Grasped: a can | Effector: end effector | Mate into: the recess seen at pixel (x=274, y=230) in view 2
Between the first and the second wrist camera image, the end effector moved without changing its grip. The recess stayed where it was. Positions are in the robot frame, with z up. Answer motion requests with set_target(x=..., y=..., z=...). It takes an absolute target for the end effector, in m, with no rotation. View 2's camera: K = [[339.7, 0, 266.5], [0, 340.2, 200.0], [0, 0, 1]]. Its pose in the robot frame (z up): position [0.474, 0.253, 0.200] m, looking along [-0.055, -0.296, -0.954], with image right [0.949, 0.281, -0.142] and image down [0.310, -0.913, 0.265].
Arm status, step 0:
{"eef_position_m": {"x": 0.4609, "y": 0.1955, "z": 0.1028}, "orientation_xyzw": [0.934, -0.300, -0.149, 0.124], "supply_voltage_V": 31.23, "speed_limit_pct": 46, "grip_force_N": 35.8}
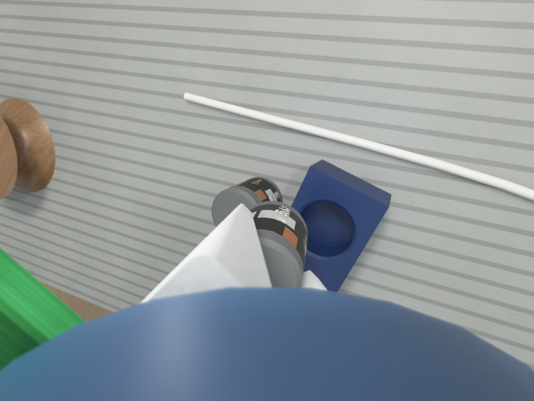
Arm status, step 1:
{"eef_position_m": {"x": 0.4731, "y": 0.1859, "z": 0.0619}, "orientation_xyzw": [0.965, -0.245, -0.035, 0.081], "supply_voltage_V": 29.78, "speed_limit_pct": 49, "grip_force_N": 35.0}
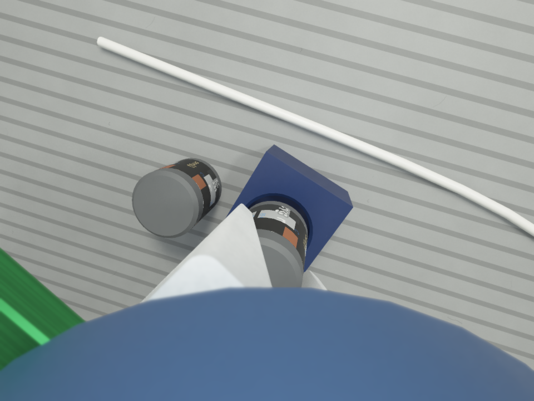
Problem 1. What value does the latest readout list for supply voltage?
29.78 V
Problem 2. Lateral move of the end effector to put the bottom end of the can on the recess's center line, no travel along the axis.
set_target(x=0.4732, y=0.1862, z=0.0619)
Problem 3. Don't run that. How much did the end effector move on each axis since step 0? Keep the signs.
{"x": 0.0122, "y": -0.0096, "z": -0.0409}
